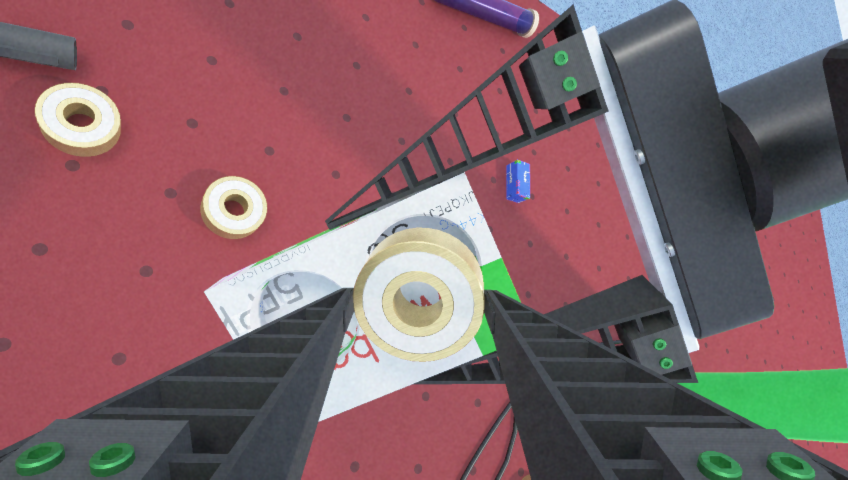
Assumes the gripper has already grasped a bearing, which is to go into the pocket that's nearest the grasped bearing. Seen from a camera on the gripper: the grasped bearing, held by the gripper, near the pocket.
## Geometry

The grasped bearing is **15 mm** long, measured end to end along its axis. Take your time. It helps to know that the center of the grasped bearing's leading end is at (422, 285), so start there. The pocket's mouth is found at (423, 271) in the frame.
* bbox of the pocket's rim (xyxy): [367, 216, 479, 323]
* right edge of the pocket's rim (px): (479, 274)
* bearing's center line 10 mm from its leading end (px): (419, 298)
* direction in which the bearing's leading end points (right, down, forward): [0.10, -0.32, 0.94]
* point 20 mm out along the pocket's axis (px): (422, 290)
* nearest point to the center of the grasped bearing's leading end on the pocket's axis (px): (422, 285)
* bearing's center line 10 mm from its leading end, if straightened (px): (421, 296)
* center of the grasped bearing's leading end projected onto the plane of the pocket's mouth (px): (423, 271)

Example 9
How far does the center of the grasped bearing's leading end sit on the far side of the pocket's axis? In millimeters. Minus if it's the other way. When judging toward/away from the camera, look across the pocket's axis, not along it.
0.0

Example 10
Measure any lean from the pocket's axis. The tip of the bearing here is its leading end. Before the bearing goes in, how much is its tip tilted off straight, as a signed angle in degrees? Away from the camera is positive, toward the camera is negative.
-3.9°

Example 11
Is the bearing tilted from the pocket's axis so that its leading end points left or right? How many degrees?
right, 4.5°

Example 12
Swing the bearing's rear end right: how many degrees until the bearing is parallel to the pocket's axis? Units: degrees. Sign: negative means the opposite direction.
+4.5
